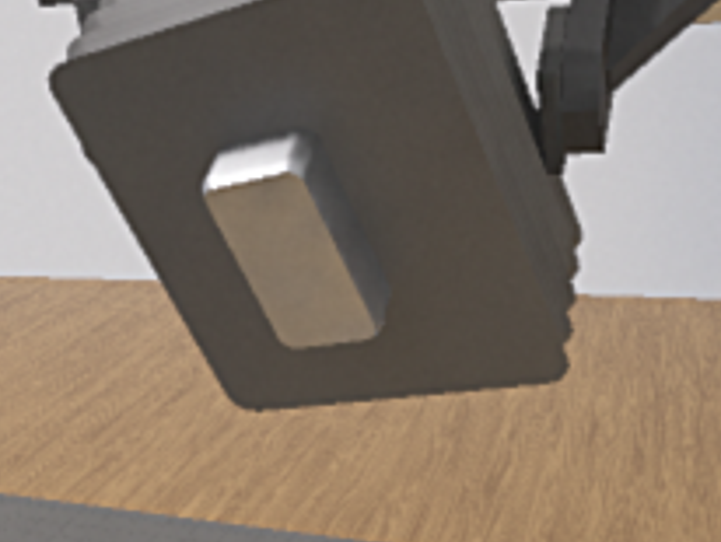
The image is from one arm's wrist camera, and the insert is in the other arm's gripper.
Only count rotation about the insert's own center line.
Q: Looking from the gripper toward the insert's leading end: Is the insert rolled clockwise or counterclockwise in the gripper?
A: Clockwise
